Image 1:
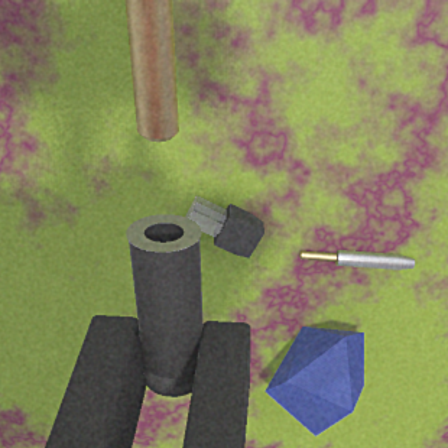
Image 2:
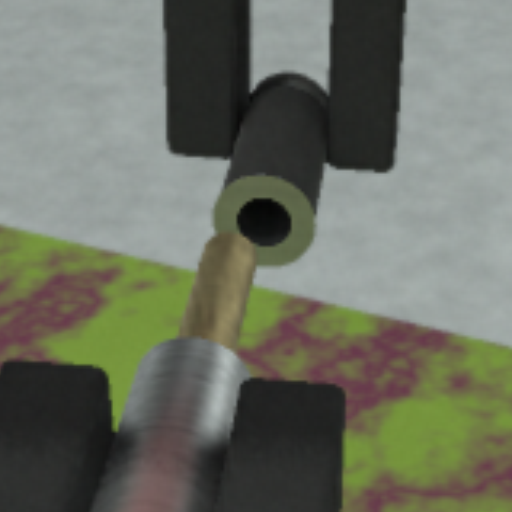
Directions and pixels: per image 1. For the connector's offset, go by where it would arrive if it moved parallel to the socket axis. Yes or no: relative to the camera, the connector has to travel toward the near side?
No
